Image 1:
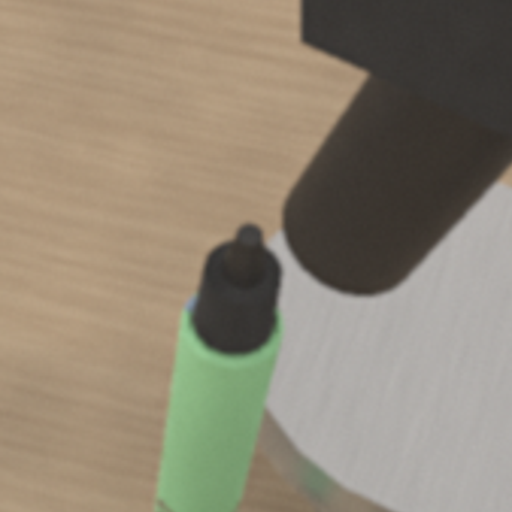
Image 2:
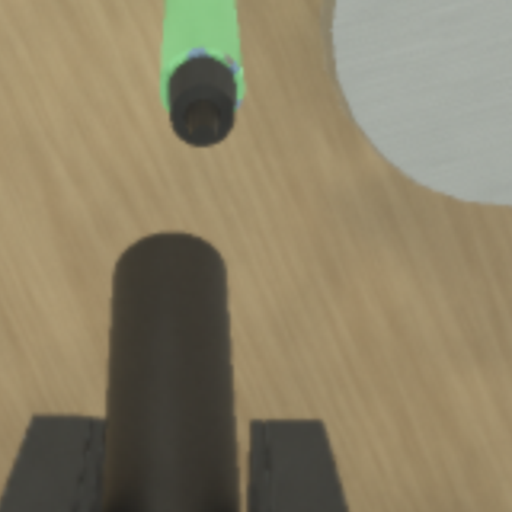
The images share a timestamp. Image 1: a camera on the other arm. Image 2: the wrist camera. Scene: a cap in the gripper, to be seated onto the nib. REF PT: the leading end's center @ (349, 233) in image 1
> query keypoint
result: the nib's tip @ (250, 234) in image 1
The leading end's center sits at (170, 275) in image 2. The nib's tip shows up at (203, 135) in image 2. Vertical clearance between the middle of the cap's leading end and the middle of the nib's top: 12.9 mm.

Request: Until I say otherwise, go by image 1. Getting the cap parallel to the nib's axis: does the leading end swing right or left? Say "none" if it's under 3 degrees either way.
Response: right

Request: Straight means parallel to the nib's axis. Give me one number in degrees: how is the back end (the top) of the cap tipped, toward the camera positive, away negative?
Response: +4°

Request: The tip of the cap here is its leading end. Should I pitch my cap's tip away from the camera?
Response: No.

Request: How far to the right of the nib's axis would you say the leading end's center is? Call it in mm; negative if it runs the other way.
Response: 9

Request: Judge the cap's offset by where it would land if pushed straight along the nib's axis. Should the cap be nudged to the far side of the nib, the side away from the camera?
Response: Yes

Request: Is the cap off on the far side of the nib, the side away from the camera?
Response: No

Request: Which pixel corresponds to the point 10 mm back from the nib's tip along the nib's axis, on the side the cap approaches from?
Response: (263, 168)

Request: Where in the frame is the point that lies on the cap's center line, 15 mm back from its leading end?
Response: (424, 137)

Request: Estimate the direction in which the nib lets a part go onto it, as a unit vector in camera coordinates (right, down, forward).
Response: [-0.02, 0.51, 0.86]

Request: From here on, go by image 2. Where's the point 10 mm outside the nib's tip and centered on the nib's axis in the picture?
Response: (204, 170)

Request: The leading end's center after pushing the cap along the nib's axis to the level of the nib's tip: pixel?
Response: (171, 222)

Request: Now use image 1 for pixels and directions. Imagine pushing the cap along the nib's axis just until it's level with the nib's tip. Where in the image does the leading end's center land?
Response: (324, 316)
